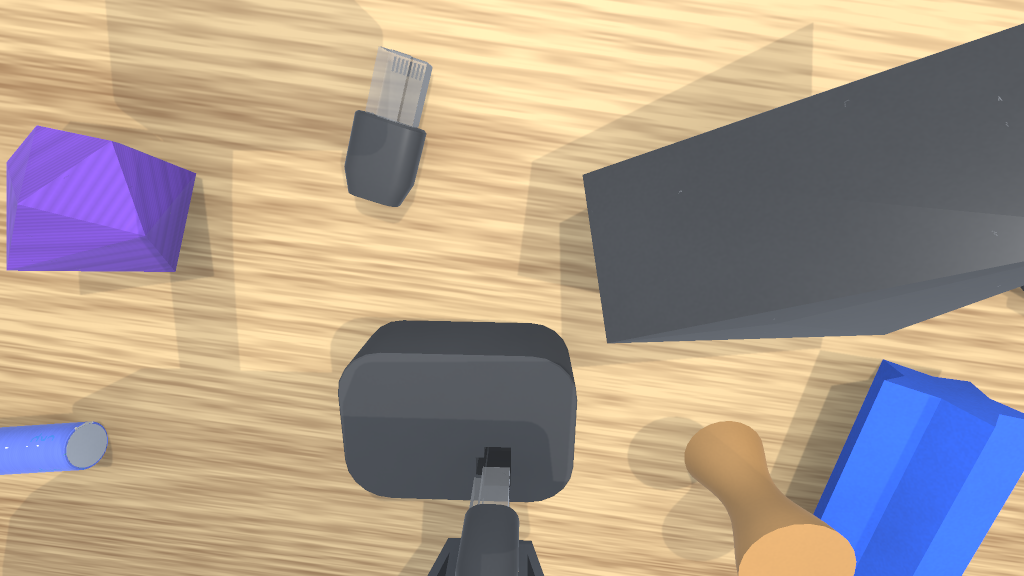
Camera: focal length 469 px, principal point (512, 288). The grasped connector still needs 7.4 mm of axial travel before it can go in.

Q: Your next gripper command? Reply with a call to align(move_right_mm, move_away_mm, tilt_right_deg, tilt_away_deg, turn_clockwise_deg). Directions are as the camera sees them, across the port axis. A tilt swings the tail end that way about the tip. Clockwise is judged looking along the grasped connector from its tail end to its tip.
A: align(-0.2, 0.0, 0, 0, 0)
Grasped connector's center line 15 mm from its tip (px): (491, 533)
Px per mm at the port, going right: 3.8
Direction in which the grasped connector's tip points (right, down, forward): [0.03, -0.29, 0.96]
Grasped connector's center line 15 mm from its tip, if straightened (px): (492, 533)
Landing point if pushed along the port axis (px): (498, 466)
